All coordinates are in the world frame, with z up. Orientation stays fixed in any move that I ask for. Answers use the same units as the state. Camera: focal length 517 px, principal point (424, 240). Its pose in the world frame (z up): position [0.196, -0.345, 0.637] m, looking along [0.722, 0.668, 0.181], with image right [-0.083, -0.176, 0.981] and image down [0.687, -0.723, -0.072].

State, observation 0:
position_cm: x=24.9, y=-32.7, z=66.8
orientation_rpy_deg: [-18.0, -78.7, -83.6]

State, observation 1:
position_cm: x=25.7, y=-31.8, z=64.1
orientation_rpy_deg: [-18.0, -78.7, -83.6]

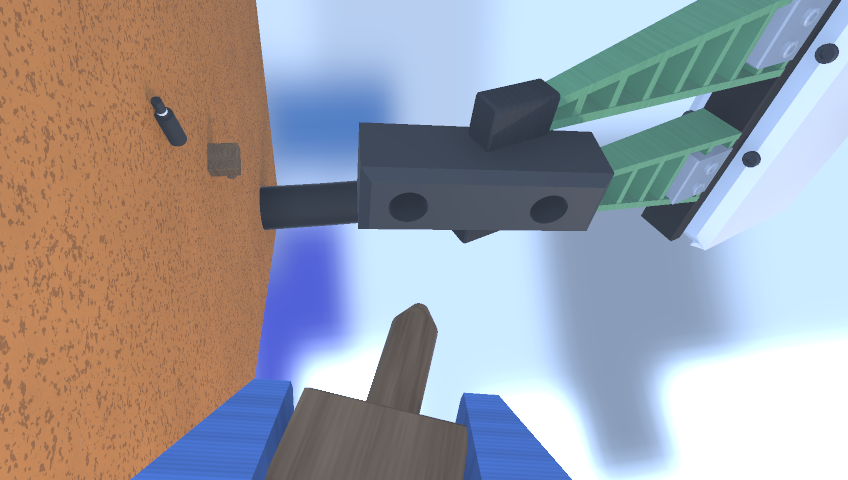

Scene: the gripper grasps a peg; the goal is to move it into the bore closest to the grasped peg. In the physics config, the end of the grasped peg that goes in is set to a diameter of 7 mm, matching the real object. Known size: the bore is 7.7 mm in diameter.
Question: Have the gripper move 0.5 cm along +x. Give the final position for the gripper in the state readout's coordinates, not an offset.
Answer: x=26.2, y=-31.8, z=64.1
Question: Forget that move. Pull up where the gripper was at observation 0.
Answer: x=24.9, y=-32.7, z=66.8
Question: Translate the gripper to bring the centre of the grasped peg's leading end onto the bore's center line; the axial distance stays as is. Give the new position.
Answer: x=26.0, y=-31.8, z=64.1
